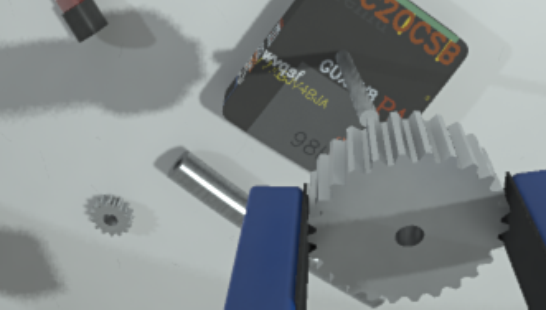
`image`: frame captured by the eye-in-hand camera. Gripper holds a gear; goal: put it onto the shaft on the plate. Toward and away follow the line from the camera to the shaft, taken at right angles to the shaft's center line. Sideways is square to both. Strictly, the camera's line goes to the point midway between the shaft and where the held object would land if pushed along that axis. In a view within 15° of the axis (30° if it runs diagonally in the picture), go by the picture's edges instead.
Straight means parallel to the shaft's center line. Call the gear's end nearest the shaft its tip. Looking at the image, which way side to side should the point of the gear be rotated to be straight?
Left

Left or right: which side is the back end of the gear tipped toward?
Left
